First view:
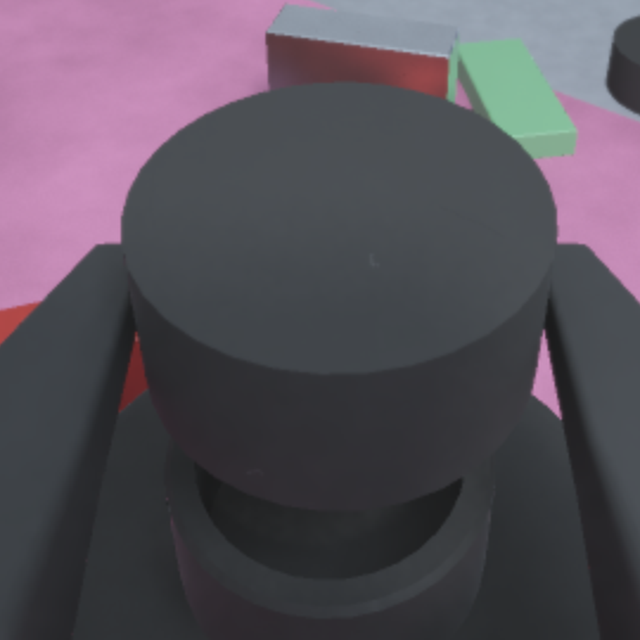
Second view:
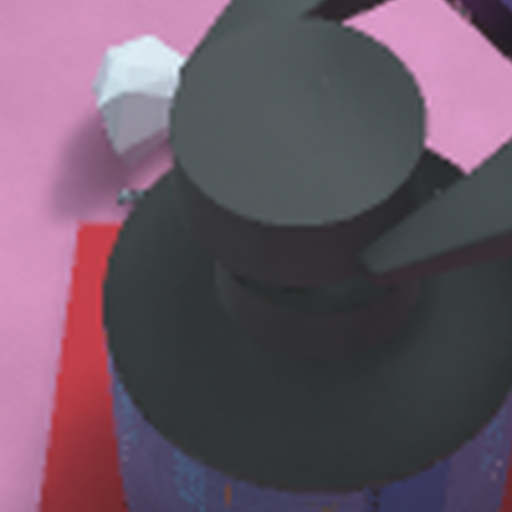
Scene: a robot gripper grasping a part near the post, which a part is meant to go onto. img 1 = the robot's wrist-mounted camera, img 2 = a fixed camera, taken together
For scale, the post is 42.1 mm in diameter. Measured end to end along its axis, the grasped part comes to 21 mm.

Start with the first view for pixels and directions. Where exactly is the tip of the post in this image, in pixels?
[330, 445]

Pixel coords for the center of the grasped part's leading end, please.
[341, 332]

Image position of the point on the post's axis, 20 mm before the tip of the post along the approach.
[328, 338]

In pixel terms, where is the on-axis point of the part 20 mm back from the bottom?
[340, 207]

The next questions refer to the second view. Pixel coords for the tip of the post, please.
[319, 221]

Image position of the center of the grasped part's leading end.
[297, 183]

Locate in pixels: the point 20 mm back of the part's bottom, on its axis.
[297, 121]

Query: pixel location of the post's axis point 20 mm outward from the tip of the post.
[320, 163]

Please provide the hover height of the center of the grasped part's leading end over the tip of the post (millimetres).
16 mm

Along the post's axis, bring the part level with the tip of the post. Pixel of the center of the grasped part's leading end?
[296, 228]

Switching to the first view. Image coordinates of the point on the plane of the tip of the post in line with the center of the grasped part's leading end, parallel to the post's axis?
[342, 415]

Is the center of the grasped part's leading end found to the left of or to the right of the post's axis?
right

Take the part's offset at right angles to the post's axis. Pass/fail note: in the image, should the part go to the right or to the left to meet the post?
To the left

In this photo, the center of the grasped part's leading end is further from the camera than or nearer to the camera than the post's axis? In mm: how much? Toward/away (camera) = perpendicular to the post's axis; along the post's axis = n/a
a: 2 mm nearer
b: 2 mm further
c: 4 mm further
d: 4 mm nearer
c

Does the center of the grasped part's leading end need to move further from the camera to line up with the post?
no

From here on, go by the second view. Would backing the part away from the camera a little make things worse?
No

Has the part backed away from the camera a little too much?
No
